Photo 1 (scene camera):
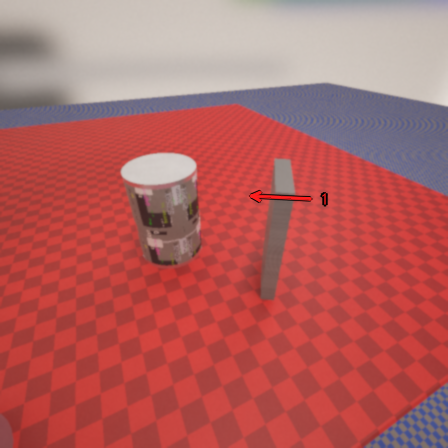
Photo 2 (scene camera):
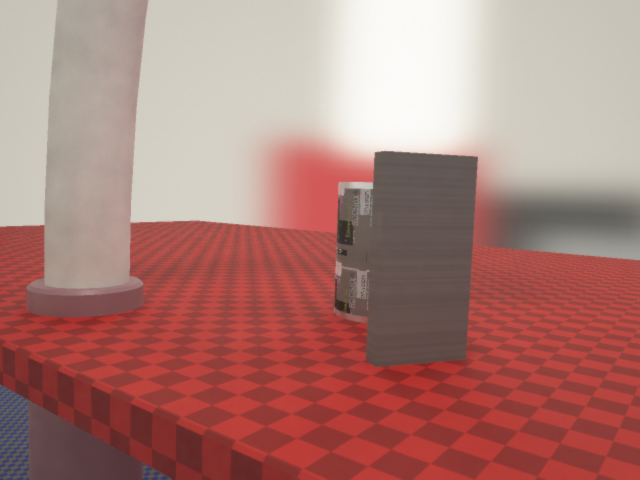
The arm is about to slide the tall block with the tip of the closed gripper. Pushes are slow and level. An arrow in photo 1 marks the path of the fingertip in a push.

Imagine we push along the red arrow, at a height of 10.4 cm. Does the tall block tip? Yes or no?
Yes

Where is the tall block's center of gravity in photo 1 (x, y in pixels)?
(274, 233)
